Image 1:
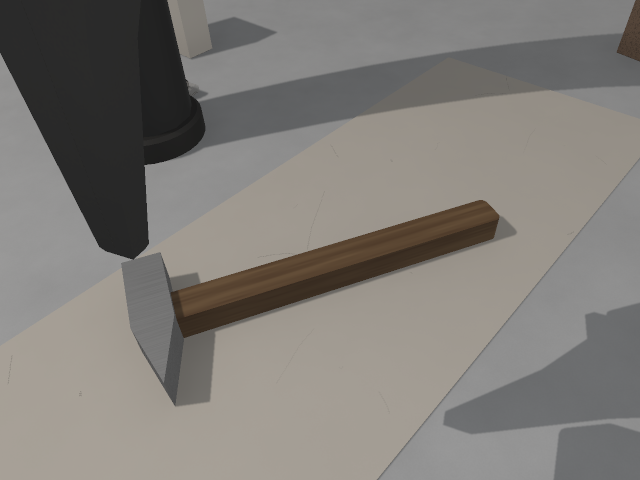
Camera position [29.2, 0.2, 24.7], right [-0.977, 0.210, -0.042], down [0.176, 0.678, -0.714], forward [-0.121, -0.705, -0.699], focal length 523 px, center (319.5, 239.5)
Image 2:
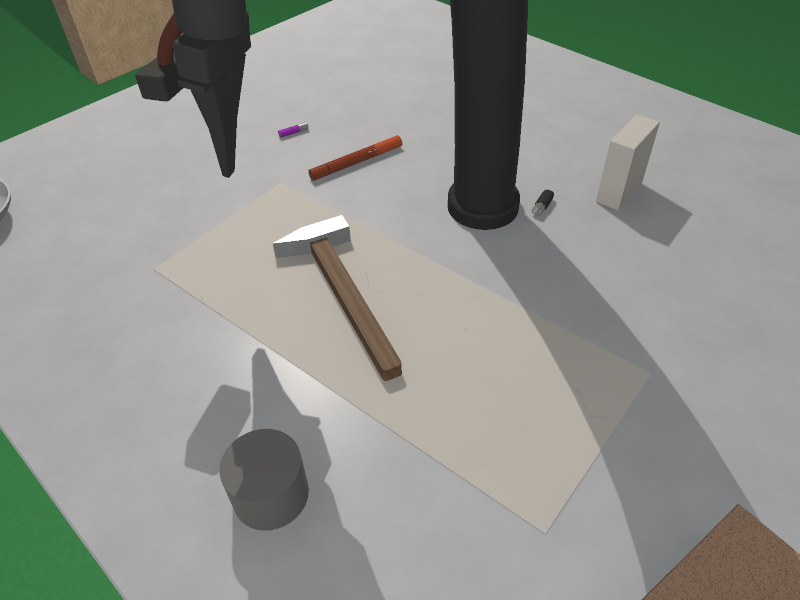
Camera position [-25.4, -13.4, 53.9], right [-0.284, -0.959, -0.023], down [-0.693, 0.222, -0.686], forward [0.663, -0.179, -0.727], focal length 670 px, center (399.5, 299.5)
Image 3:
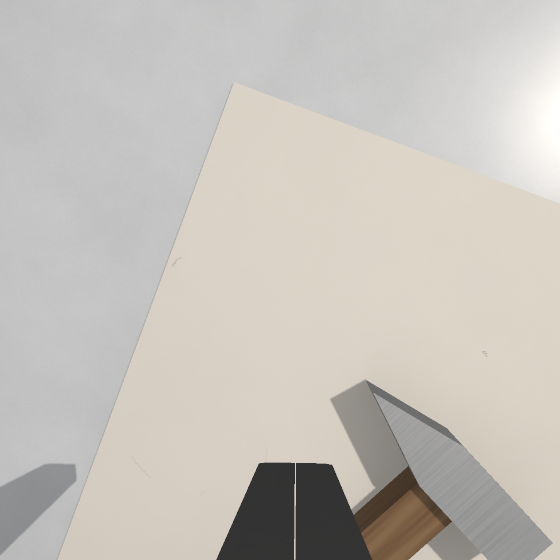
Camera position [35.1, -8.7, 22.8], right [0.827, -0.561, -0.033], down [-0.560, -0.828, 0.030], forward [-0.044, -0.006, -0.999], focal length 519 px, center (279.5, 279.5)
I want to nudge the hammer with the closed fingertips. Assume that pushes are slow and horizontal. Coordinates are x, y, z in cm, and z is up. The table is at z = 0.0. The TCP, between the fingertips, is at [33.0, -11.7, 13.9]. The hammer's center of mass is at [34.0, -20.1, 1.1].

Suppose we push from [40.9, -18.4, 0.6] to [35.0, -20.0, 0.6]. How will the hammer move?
It slides along with almost no turn.
